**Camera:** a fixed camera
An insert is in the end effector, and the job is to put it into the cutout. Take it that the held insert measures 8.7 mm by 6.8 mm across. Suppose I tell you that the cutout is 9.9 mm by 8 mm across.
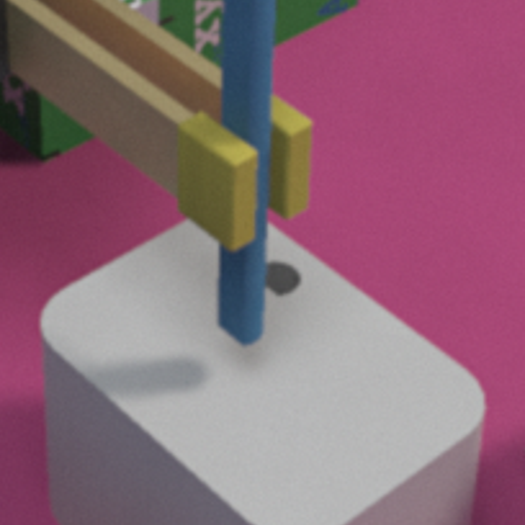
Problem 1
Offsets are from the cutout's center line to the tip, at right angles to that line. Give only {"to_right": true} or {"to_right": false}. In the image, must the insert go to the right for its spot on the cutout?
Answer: {"to_right": true}
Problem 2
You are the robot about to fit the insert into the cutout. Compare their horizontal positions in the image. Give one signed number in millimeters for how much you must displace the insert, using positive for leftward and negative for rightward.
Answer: -6.5 mm
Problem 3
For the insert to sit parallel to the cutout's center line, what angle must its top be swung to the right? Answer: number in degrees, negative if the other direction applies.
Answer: 0.0
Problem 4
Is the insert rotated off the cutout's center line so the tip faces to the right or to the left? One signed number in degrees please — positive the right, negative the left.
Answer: 0.0
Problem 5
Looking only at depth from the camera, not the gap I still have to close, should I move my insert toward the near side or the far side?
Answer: Toward the far side.
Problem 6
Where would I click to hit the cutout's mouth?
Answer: [275, 278]
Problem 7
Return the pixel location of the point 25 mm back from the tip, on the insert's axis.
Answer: [242, 226]
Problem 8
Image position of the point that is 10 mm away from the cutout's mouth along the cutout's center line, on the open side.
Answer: [277, 240]
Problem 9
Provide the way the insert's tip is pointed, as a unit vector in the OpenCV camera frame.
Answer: [-0.05, 0.83, 0.55]
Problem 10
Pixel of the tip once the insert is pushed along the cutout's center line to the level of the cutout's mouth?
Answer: [239, 368]
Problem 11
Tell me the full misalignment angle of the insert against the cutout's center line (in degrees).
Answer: 0.0°
